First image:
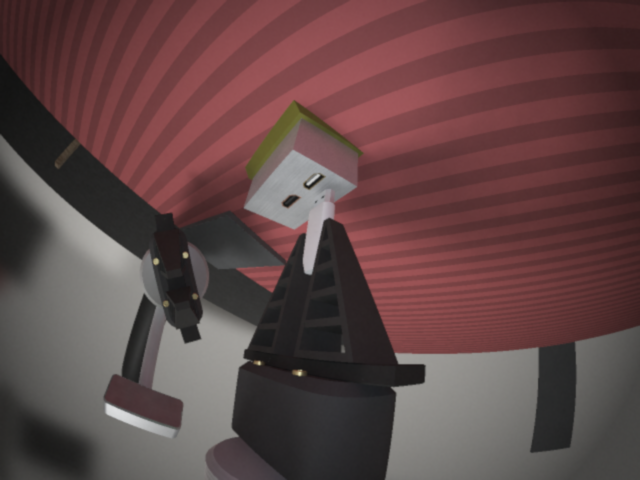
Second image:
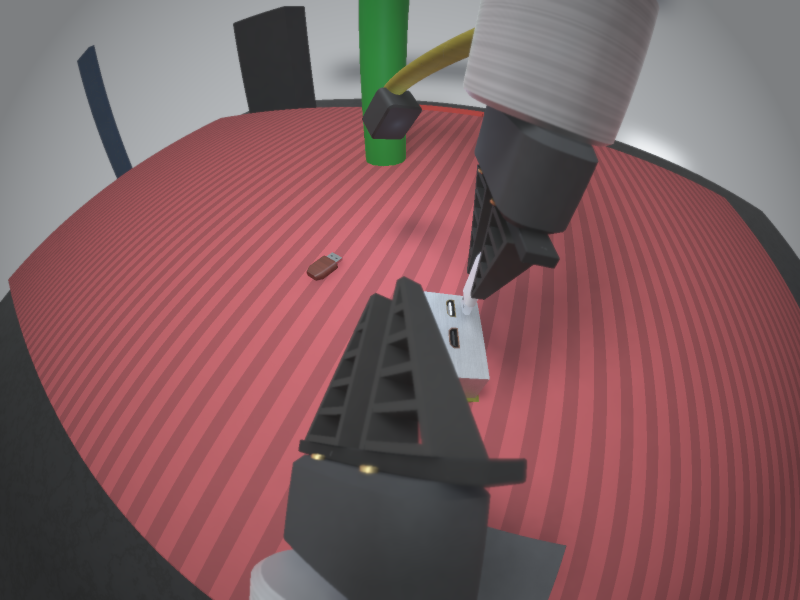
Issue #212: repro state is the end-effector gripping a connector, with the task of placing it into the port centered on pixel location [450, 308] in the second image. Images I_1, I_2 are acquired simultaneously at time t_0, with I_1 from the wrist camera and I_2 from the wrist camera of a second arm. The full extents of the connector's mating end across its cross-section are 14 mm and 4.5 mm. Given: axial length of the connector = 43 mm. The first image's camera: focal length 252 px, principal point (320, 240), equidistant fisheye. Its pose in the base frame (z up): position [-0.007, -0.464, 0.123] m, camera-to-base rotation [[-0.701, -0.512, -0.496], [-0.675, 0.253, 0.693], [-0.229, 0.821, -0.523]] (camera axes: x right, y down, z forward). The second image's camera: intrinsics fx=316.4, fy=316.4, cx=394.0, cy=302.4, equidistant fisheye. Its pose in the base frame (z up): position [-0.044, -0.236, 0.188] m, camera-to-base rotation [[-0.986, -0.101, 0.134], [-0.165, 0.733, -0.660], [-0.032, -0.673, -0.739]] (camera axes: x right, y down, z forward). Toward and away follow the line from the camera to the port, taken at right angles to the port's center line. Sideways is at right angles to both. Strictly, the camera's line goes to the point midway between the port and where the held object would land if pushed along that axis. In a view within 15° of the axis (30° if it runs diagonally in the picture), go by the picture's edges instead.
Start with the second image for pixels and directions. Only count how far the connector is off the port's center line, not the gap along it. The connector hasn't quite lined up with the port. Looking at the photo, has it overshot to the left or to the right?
It has overshot to the right.
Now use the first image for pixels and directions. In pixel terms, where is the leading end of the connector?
(323, 194)
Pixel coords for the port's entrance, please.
(312, 181)
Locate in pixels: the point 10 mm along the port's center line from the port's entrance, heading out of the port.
(310, 196)
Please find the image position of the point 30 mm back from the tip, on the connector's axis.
(317, 244)
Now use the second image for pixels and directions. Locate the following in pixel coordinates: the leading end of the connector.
(464, 307)
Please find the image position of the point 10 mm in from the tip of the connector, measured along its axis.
(469, 296)
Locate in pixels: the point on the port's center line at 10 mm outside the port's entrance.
(454, 297)
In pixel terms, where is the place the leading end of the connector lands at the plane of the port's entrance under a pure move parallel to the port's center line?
(463, 310)
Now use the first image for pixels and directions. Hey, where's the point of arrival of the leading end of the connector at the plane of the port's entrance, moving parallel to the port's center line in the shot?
(324, 189)
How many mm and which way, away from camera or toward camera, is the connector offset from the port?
5 mm away from the camera.
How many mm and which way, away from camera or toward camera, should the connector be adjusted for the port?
5 mm toward the camera.
